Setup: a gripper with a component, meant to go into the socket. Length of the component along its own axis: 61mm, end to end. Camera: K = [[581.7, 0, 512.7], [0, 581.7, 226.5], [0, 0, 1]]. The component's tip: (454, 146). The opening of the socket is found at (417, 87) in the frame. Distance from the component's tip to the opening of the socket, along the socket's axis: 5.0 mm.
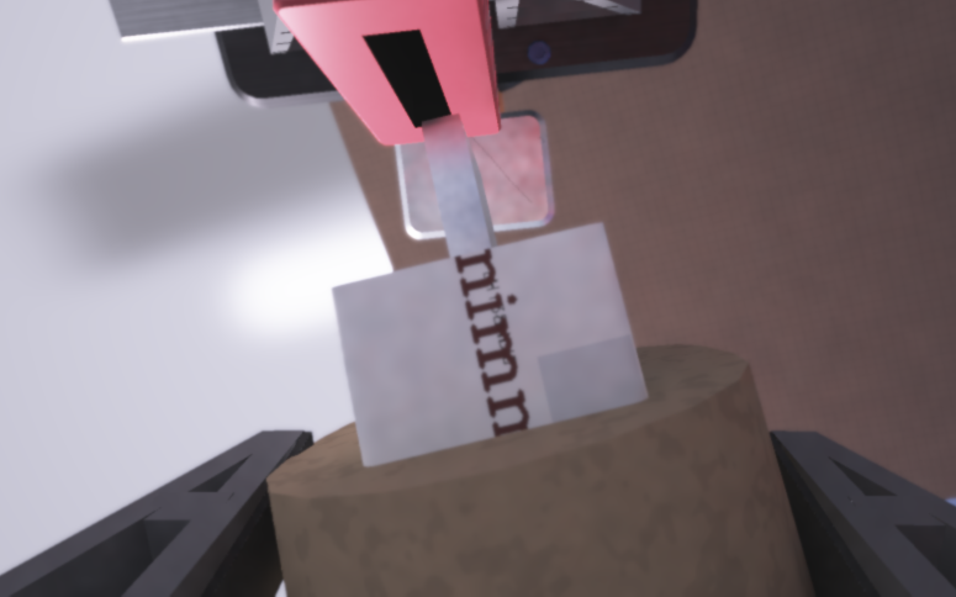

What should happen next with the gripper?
Tilt the component's rear end 8° left, pivoting on its tip. Move the component 3.5 mm left and 4.9 mm closer to the camera. Then guide it straight in.

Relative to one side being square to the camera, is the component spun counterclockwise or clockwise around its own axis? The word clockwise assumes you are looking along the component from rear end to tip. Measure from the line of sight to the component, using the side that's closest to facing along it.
Counterclockwise

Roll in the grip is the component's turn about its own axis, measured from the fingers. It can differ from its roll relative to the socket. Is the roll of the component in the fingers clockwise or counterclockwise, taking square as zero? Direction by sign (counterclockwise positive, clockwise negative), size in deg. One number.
-1

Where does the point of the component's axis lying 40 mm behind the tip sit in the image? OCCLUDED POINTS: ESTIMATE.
(538, 516)

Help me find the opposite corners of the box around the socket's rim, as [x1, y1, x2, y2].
[361, 28, 455, 128]

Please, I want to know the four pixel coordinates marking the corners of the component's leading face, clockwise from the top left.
(421, 121), (459, 112), (477, 165), (450, 171)

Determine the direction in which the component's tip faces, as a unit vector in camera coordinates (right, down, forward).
[-0.23, -0.96, 0.13]

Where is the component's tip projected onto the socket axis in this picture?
(420, 133)

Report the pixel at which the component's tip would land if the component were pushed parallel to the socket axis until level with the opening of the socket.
(450, 104)
